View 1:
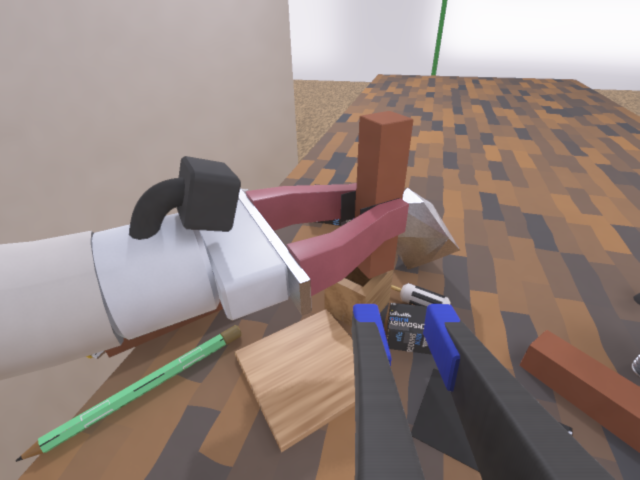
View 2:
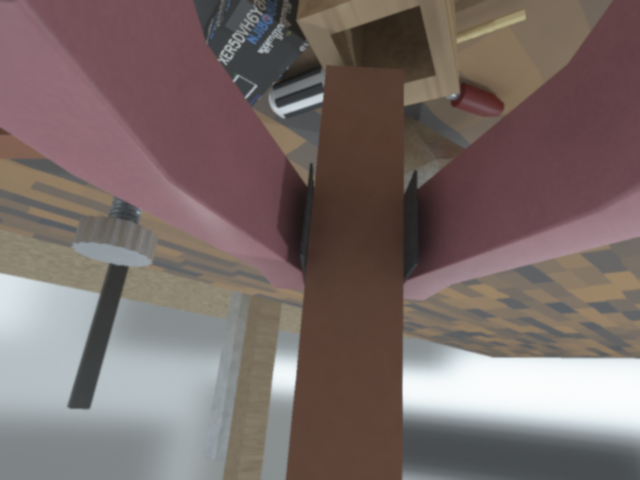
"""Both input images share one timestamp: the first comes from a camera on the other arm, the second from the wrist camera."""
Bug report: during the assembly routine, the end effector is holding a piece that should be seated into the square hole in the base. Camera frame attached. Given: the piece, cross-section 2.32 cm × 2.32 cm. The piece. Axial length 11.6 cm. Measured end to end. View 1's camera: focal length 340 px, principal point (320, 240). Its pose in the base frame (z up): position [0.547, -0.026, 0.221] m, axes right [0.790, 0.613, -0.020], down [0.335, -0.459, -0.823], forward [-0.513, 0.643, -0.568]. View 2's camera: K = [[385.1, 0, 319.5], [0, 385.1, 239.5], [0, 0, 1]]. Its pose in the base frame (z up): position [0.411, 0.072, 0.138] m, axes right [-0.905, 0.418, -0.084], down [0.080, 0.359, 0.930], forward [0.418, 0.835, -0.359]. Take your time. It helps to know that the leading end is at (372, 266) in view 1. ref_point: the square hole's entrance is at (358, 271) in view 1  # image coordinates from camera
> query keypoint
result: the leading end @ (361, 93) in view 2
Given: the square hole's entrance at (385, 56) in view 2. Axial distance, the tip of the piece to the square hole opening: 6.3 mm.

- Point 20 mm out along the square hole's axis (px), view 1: (359, 252)
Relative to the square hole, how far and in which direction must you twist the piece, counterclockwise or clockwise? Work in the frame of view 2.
Twist it 25° counterclockwise.
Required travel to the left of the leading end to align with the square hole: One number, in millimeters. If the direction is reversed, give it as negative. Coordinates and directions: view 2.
-7.0
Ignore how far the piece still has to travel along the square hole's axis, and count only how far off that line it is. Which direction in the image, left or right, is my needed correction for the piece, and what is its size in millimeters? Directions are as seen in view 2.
Right, 7.0 mm
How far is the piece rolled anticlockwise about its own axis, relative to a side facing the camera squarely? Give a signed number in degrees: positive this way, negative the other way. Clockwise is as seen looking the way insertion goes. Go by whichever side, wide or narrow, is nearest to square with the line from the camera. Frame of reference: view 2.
-3
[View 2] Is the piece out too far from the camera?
Yes
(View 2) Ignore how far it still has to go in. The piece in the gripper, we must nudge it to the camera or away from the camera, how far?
To the camera, 9.2 mm.
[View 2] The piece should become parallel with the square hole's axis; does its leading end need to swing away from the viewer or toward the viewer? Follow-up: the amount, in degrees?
0°
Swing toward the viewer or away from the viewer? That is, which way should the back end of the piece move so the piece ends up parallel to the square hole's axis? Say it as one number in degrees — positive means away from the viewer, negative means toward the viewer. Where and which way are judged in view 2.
0
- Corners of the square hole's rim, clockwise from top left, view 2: (329, 34), (419, 5), (436, 75), (359, 94)
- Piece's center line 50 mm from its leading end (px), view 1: (377, 212)
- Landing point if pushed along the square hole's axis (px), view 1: (372, 272)
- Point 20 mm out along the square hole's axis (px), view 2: (383, 108)
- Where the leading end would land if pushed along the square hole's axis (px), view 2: (362, 78)
